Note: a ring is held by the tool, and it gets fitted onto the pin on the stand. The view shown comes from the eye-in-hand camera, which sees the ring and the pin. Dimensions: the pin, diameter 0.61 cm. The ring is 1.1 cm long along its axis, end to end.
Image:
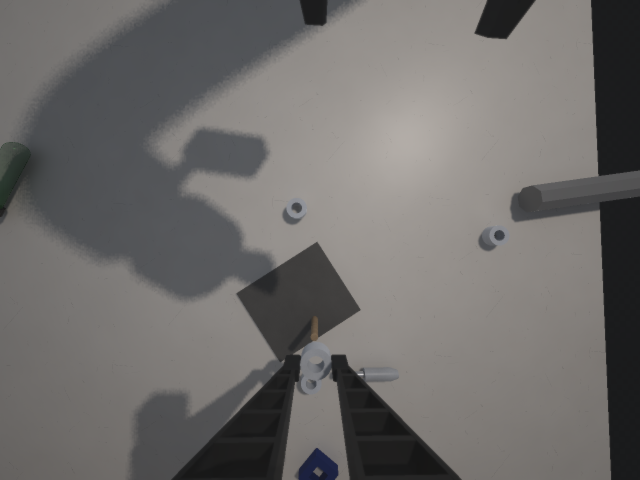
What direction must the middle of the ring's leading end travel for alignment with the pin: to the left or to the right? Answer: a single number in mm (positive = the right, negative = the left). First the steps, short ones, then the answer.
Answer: Leading end at (315, 356), pin at (314, 337)
Gap along the axis ≈ 29.0 mm
Pushed straight on, it lands at (316, 338)
Its miss has a component of 1.6 px to the right
Scale that way ≈ 1.26 px/mm
Offset = 1.6 / 1.26 = 1.3 mm
So: -1.3
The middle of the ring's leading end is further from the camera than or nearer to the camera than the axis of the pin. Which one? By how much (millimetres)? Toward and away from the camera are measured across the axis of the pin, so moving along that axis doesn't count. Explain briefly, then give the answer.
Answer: Leading end at (315, 356), pin at (314, 337)
Gap along the axis ≈ 29.0 mm
Pushed straight on, it lands at (316, 338)
Its miss has a component of 1.1 px further from the camera
Scale that way ≈ 1.27 px/mm
Offset = 1.1 / 1.27 = 0.9 mm
So: 0.9 mm further
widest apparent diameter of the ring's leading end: 30 px
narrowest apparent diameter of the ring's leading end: 29 px
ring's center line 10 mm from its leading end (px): (315, 364)
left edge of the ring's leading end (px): (301, 356)
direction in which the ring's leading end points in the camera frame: [-0.02, 0.01, 1.00]
